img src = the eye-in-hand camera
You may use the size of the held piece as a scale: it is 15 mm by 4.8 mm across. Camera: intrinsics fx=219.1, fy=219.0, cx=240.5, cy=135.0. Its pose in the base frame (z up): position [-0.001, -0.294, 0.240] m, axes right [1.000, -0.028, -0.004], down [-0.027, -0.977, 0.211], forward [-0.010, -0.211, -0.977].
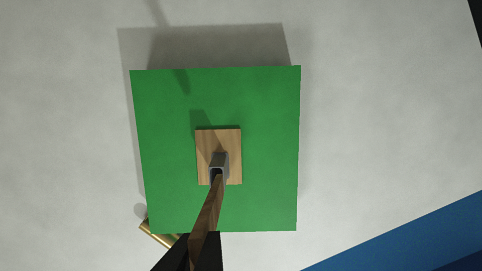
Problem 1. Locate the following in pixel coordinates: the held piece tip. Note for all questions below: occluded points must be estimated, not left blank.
[220, 184]
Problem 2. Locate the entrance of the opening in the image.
[216, 179]
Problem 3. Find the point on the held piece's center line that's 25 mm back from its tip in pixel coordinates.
[216, 196]
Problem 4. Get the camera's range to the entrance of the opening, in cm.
18.5 cm
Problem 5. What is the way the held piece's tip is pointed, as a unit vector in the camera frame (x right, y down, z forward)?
[0.00, -0.08, 1.00]
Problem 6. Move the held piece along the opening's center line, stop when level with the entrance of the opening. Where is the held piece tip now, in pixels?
[222, 173]
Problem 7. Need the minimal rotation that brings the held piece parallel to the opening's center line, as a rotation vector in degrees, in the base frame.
[8, 0, 0]
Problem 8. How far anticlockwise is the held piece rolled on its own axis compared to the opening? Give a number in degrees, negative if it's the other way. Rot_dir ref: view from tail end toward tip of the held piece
3
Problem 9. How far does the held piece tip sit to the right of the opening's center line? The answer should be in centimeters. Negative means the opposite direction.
0.36
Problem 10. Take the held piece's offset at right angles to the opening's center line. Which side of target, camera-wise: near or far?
Near.
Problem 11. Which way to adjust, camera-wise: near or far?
Far.
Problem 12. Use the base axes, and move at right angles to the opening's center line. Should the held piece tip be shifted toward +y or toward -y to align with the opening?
-y
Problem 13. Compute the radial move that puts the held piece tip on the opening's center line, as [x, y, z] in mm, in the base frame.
[-5.2, -5.1, 0.0]
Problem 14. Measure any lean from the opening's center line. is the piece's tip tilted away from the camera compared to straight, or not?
yes
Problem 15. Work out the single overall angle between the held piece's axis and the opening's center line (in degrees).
8
